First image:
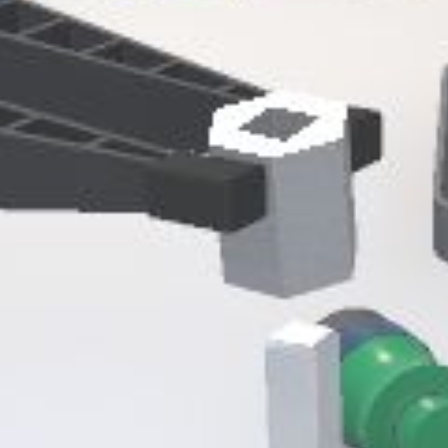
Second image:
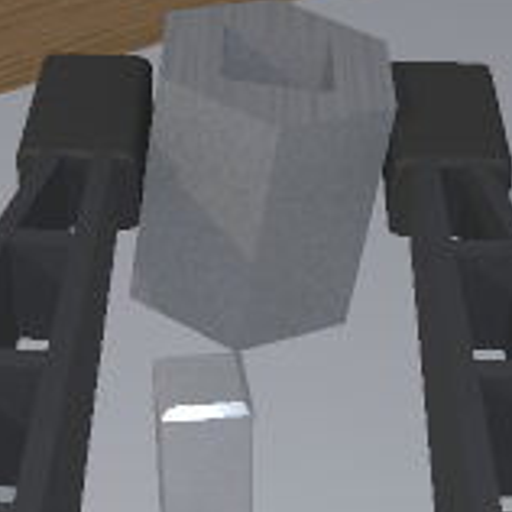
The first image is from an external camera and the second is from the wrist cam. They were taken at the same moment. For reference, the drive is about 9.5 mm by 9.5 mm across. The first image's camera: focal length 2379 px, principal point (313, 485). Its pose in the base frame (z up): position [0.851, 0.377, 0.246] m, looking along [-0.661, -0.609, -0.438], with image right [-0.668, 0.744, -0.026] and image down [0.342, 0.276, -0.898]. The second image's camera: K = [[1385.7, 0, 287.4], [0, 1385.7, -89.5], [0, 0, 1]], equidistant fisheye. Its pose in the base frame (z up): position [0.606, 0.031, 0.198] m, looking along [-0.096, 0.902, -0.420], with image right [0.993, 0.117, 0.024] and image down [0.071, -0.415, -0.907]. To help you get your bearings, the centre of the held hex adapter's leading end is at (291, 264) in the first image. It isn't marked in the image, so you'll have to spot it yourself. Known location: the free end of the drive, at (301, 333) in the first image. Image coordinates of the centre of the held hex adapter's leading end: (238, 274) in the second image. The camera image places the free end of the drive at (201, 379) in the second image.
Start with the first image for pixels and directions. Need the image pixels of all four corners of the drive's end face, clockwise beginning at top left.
(269, 338), (290, 321), (334, 328), (313, 345)

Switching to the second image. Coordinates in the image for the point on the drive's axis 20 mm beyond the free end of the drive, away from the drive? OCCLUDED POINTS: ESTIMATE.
(199, 227)

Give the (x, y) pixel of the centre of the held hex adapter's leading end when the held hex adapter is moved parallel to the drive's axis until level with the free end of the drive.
(238, 373)

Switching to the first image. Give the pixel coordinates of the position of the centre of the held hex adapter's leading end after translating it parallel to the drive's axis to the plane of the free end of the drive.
(293, 342)

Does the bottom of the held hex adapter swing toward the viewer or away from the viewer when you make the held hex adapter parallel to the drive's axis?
Toward

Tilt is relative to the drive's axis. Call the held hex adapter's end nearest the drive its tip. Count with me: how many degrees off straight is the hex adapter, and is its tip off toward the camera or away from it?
7.5 degrees, away from the camera.

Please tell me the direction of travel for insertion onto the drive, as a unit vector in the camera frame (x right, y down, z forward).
[0.03, 0.90, 0.44]

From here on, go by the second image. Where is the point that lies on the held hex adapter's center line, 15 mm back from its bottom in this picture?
(261, 147)

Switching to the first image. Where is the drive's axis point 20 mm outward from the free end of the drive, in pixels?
(298, 217)

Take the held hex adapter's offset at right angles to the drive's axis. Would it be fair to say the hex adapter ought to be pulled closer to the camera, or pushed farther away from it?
pushed

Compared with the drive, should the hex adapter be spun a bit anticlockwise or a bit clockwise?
anticlockwise

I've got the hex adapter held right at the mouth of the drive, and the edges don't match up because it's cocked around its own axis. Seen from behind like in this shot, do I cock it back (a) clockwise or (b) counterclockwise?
b

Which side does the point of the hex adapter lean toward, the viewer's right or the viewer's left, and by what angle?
The viewer's right, 3.1°

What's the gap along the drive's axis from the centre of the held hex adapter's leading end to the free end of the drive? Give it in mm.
13.4 mm

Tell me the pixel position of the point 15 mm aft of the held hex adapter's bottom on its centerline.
(283, 179)

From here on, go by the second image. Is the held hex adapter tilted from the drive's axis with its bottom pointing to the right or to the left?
Left

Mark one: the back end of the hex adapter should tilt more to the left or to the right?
left
